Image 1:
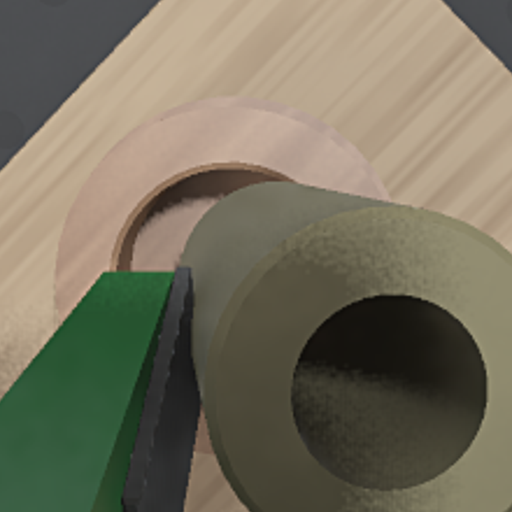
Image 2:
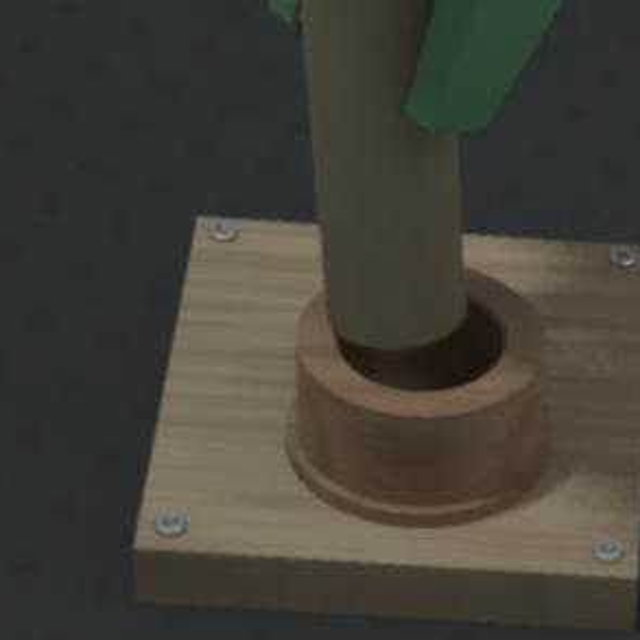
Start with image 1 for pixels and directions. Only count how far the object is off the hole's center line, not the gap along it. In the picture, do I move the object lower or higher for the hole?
Move it lower in the picture.
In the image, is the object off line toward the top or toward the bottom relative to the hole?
Toward the top
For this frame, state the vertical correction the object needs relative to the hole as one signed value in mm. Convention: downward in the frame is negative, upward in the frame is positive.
-0.7 mm
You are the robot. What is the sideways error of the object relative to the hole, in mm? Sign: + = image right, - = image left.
+5.8 mm
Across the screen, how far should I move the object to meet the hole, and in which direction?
5.8 mm to the left
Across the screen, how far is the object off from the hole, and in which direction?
5.8 mm to the right
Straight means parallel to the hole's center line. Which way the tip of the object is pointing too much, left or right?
It points too much to the left.
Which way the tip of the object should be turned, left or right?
It should be turned to the right.
